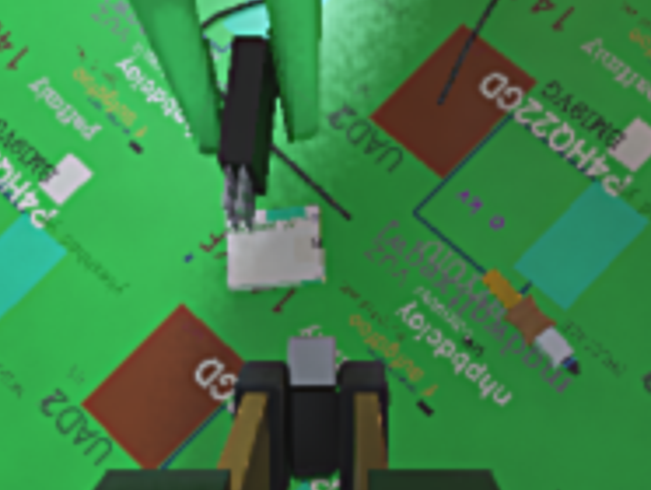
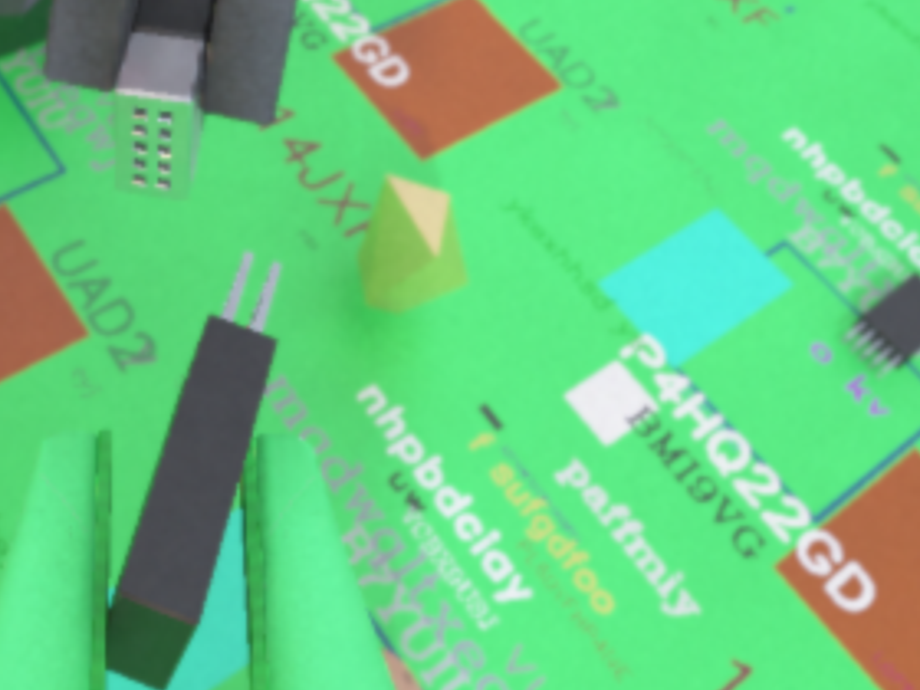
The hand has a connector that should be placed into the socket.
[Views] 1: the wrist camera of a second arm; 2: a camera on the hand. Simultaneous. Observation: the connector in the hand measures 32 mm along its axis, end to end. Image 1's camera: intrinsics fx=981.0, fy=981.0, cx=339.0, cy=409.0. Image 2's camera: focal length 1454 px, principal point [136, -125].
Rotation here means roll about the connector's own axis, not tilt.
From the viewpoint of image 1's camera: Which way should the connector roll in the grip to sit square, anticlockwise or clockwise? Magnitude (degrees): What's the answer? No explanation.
Clockwise, 9.7°
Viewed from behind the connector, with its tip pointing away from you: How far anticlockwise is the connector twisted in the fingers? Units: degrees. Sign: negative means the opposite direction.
-9.7
